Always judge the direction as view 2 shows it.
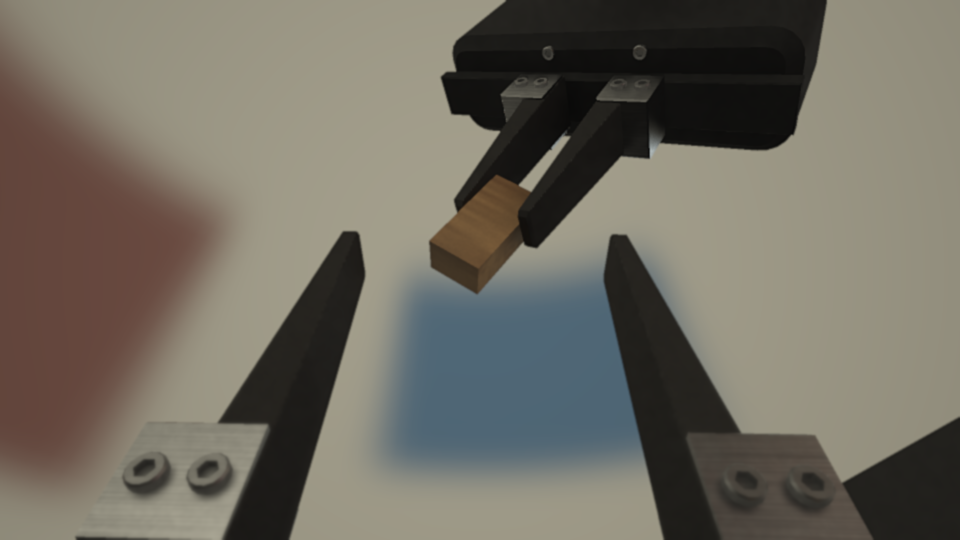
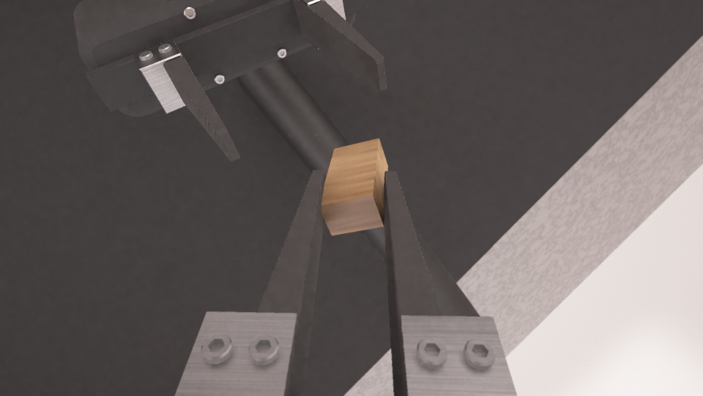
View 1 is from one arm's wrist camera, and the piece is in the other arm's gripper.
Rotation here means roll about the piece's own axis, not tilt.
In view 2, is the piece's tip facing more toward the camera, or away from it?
Away
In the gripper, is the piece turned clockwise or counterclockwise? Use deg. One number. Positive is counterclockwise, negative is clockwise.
18
